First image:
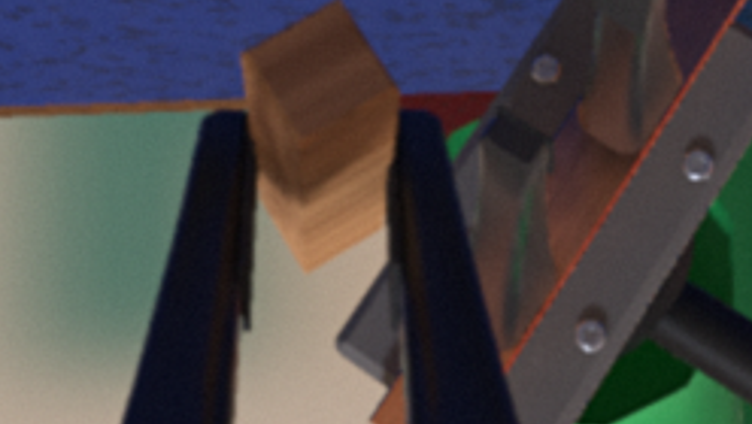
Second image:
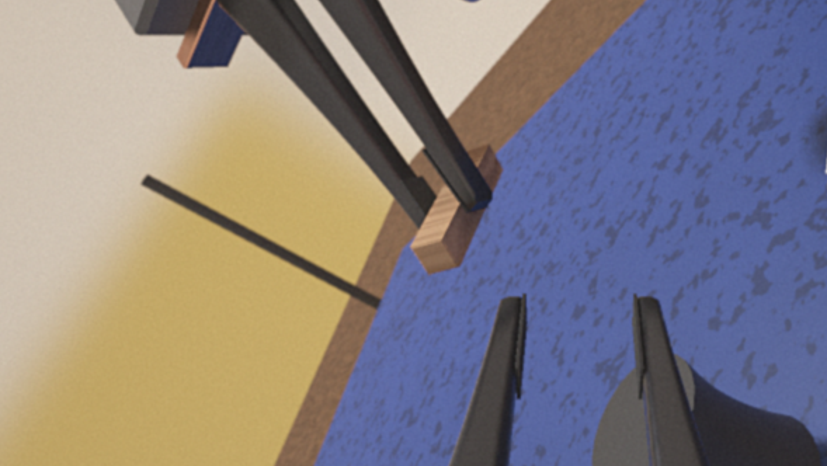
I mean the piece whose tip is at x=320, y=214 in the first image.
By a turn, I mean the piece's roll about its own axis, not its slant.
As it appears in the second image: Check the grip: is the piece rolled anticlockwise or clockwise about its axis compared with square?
clockwise
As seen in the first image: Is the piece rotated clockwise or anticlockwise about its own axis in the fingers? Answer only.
anticlockwise
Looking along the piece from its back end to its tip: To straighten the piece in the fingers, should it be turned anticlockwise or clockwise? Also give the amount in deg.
31° clockwise
